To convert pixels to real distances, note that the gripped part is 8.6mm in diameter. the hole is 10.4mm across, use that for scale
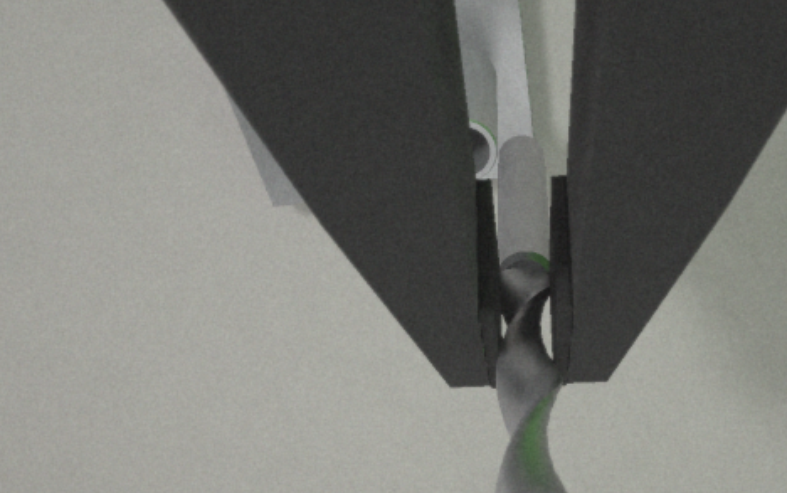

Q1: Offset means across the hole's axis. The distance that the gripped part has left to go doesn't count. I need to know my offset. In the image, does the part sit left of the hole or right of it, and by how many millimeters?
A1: Right of it, 11 mm

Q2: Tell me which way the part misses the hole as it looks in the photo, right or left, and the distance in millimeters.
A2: Right, 11 millimeters

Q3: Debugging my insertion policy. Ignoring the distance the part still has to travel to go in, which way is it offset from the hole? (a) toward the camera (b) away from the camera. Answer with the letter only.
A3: a

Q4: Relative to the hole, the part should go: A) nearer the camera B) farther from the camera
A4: B

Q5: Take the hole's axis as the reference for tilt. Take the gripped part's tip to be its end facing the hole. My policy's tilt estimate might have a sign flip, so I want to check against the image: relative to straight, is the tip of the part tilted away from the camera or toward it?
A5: The tip is tilted away from the camera.
